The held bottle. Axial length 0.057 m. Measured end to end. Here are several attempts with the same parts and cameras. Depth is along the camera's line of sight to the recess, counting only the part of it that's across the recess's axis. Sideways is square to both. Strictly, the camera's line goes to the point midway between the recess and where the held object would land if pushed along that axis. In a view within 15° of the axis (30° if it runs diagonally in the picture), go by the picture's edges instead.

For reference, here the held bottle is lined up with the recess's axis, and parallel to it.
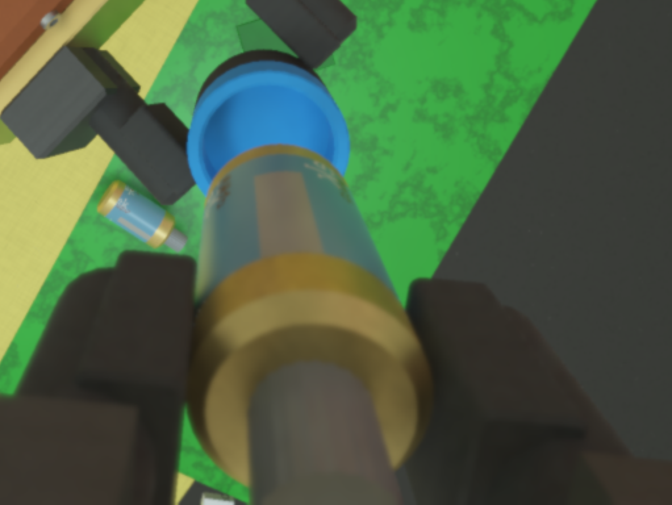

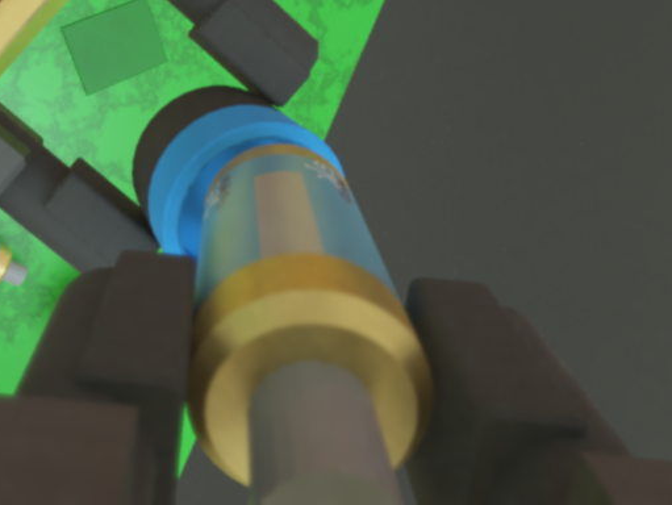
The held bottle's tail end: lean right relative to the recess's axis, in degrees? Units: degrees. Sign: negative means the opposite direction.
-14

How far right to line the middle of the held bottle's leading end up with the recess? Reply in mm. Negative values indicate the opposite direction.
-3.0

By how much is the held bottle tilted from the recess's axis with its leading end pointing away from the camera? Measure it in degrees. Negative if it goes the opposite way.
14

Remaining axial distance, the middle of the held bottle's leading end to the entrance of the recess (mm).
3.4 mm

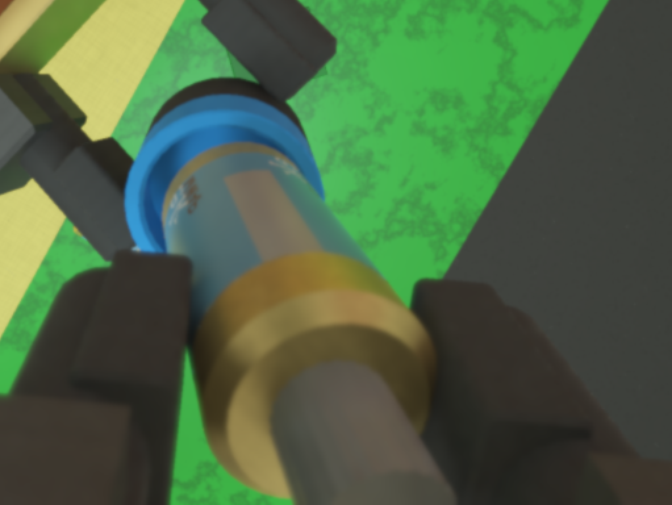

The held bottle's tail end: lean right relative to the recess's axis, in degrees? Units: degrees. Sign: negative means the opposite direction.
11

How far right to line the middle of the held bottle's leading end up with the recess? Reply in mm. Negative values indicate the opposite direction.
-1.6

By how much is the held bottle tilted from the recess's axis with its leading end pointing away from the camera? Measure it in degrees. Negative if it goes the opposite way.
-1

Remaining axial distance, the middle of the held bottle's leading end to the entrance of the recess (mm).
2.7 mm

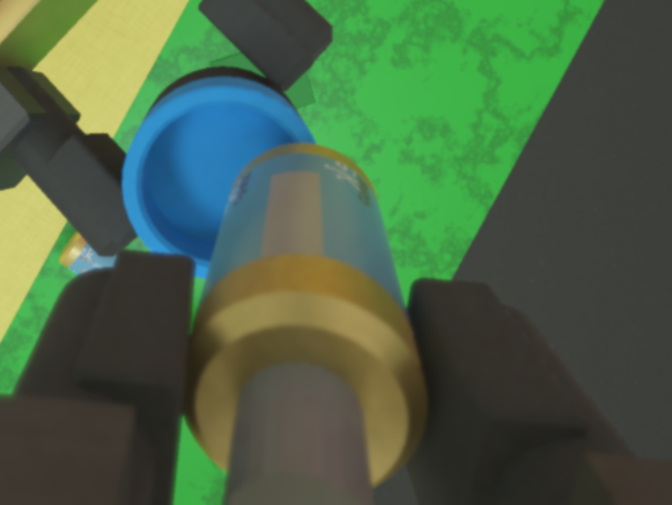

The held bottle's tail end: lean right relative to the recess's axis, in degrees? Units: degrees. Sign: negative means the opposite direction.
-8

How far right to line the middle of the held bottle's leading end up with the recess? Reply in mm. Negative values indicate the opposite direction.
-11.3

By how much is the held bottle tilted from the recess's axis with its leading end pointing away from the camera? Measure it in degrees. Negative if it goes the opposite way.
-3

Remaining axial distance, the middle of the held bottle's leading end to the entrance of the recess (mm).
1.6 mm

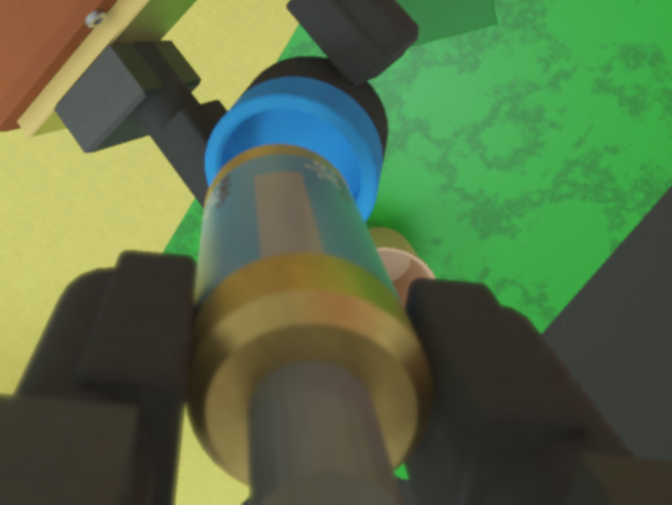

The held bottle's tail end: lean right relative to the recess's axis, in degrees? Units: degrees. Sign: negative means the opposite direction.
13

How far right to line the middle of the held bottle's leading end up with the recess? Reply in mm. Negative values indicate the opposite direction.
-0.8

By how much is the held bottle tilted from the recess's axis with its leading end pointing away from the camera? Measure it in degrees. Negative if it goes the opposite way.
12

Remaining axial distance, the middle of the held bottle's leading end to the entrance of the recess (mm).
17.6 mm
